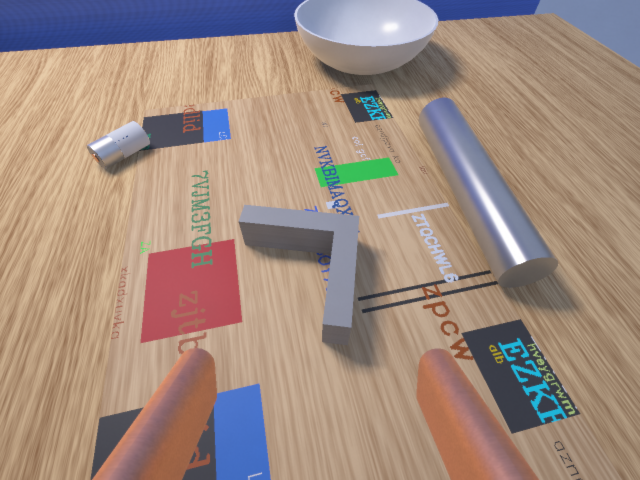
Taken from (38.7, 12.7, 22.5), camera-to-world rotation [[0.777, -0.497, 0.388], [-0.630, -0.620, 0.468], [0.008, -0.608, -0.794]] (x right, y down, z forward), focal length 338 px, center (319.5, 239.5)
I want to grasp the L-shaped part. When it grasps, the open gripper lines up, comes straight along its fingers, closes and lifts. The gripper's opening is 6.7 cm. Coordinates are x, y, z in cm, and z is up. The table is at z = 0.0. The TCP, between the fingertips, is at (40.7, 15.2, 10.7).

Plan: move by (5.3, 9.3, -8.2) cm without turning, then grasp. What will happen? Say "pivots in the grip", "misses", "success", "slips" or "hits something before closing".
hits something before closing

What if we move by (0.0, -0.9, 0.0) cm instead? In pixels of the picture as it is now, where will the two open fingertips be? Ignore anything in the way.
(229, 400) and (437, 400)

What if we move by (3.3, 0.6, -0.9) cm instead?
(288, 319) and (454, 319)

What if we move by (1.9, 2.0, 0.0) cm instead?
(236, 303) and (411, 304)

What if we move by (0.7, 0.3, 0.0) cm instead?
(229, 359) and (423, 359)

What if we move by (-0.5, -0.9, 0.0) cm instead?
(217, 411) and (429, 411)

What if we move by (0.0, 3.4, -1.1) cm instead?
(181, 317) and (346, 318)

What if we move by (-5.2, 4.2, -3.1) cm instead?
(69, 399) and (235, 399)

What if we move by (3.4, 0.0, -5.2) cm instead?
(302, 363) and (437, 363)
